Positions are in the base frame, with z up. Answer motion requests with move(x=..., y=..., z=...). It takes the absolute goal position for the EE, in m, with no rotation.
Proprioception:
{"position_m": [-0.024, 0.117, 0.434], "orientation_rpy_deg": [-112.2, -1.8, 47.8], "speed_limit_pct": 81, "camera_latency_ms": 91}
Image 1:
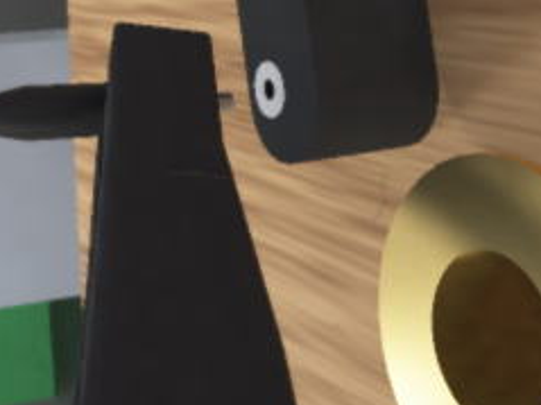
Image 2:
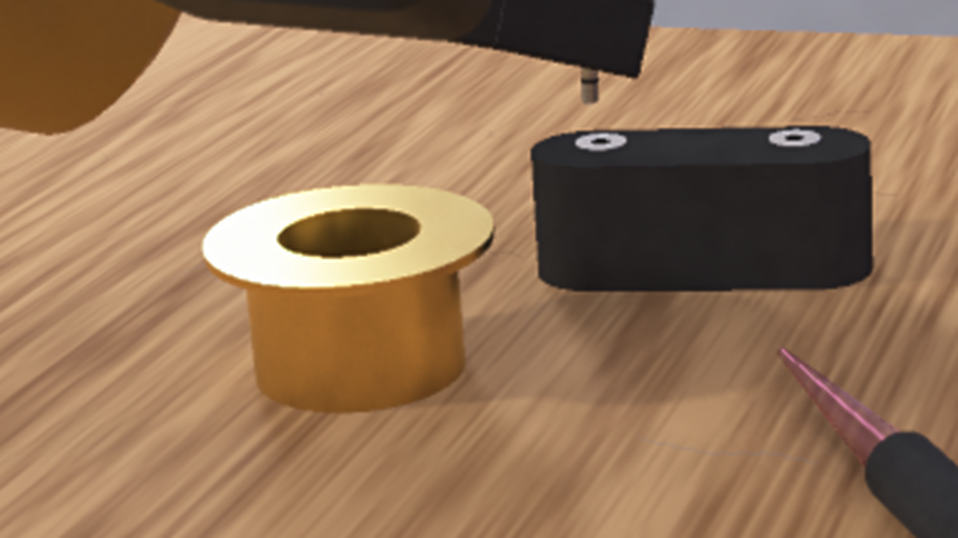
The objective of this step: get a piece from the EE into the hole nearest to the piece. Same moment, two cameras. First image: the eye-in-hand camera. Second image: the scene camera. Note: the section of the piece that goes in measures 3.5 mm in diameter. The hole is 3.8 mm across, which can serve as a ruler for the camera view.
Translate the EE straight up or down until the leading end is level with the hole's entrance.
move(x=-0.024, y=0.117, z=0.426)
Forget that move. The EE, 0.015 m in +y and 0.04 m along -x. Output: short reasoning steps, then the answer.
Now at [-0.024, 0.117, 0.434]
Move by [-0.040, 0.015, 0.000]
x: -0.024 - 0.040 = -0.064
y: 0.117 + 0.015 = 0.132
z: 0.434 + 0.000 = 0.434
Final answer: move(x=-0.064, y=0.132, z=0.434)
